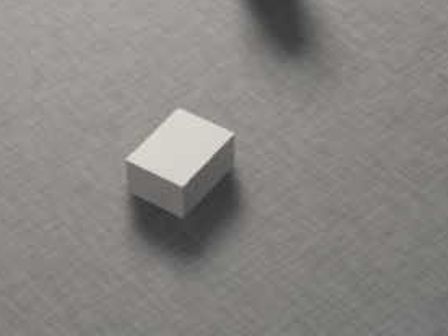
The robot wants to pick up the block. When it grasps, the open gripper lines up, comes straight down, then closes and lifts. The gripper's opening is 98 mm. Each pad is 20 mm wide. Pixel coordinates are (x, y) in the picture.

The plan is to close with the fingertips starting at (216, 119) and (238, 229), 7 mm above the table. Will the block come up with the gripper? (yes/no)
no
